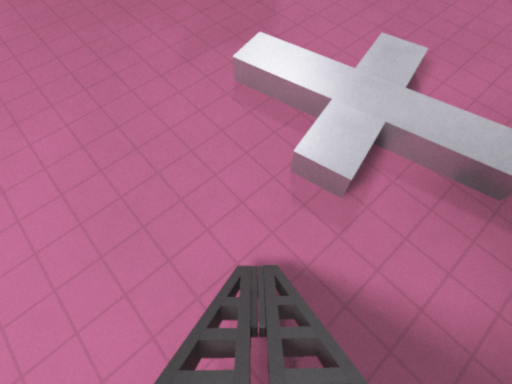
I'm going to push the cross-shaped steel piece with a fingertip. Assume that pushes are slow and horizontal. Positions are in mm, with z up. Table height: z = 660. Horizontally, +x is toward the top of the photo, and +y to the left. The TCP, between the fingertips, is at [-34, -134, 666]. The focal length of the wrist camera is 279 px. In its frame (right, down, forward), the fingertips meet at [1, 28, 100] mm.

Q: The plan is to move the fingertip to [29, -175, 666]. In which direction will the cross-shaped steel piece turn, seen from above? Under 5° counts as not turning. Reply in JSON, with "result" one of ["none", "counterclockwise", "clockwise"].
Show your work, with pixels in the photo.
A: The push goes from [257, 270] to [344, 135].
In the photo, it goes mostly up.
The center of mass is at [364, 105].
The push's line passes through the center of mass.
Pushing up, through the center of mass, slides it with almost no turn.
Answer: {"result": "none"}

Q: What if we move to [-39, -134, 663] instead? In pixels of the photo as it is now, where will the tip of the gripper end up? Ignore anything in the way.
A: [257, 286]

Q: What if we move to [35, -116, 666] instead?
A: [219, 125]

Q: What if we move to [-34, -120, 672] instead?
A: [216, 266]
